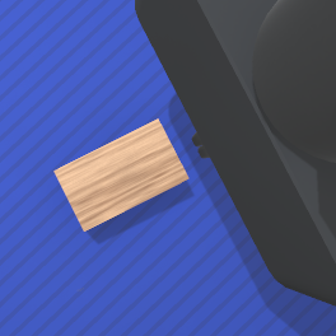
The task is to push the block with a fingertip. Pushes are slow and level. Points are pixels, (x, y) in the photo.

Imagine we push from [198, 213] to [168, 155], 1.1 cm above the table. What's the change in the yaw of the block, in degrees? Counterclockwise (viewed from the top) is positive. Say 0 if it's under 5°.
29
